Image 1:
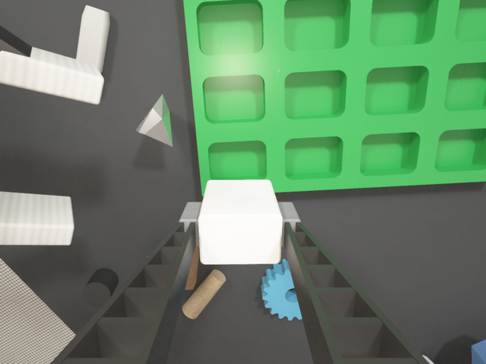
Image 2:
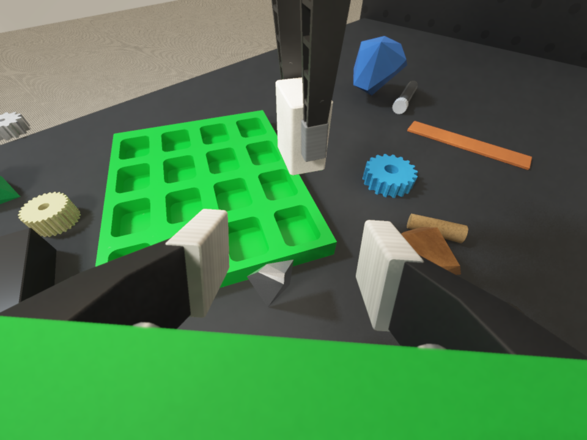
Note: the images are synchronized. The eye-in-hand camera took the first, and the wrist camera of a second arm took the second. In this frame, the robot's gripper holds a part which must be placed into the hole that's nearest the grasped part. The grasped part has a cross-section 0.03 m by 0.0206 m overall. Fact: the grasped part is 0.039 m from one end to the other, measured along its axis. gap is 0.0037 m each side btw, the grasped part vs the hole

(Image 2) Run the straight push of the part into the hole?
No. Roll the part 2.9° counterclockwise, as seen from its tail end. Then guide it straight in.
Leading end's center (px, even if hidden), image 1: (239, 199)
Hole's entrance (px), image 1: (237, 162)
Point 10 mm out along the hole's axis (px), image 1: (237, 167)
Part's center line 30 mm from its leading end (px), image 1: (240, 229)
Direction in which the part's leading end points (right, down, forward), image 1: [-0.02, -0.33, 0.94]
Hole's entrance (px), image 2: (296, 224)
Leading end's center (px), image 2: (300, 157)
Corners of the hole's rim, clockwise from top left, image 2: (272, 211), (304, 203), (323, 238), (286, 248)
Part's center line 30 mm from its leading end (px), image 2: (302, 108)
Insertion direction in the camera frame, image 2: [-0.01, 0.64, 0.77]
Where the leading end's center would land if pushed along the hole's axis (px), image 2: (297, 224)
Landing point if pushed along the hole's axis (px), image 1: (237, 164)
